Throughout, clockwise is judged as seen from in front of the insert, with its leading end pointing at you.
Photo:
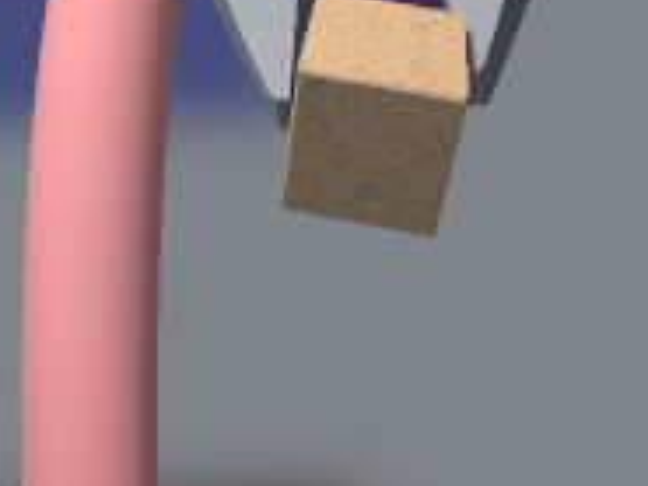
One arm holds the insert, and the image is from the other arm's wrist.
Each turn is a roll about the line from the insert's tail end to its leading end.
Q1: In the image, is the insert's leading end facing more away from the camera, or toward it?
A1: toward
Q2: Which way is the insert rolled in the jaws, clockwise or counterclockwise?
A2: clockwise
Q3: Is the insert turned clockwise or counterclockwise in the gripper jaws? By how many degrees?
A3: 18° clockwise
